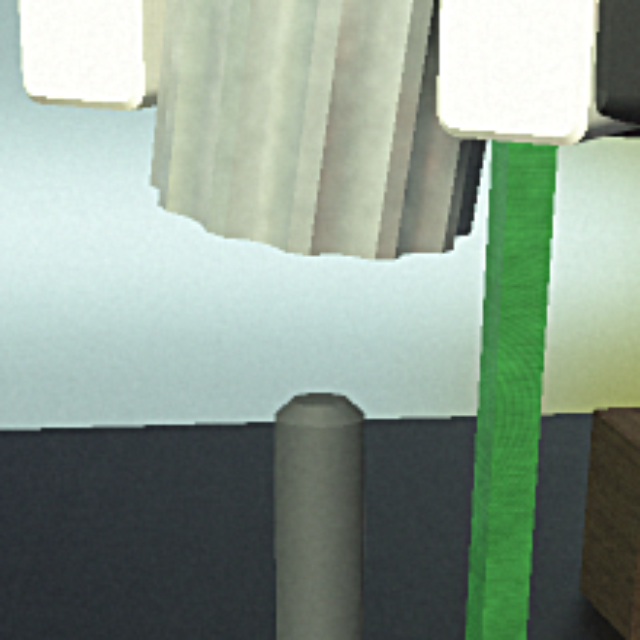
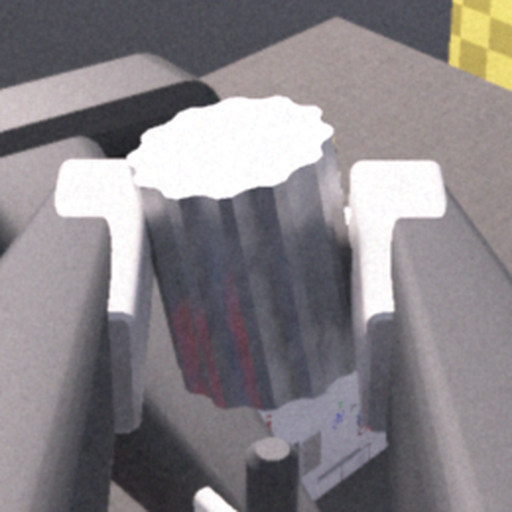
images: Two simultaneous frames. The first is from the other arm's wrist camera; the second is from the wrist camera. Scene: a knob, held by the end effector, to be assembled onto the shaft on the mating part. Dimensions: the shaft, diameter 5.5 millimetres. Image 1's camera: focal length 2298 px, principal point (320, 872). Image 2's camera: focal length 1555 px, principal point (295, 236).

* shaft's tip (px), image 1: (319, 399)
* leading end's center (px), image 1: (311, 206)
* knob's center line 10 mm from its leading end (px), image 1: (334, 26)
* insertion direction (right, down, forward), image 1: [0.00, 0.91, 0.42]
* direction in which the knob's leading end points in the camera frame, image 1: [-0.13, 0.84, 0.53]
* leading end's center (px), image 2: (272, 351)
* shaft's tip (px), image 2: (272, 448)
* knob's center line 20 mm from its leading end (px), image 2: (235, 173)
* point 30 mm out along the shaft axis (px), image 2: (275, 194)
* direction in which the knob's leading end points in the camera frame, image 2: [0.16, 0.84, 0.51]
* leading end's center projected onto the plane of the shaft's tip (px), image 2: (271, 441)
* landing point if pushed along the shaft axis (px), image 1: (311, 403)

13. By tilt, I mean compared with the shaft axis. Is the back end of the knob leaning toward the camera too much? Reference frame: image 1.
Yes

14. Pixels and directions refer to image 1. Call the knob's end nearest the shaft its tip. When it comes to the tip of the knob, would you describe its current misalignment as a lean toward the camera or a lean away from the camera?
Away

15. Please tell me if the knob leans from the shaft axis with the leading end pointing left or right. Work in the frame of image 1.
left

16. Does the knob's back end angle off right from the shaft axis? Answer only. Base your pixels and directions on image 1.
yes

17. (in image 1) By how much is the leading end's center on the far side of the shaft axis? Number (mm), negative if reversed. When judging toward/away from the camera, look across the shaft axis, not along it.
-1.0

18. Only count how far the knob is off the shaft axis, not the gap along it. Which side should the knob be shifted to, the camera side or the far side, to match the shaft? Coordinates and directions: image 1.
The far side, 1.0 mm.

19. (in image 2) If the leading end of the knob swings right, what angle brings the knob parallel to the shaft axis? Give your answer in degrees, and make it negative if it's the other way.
-10

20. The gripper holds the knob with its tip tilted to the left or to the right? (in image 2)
The tip is tilted to the right.
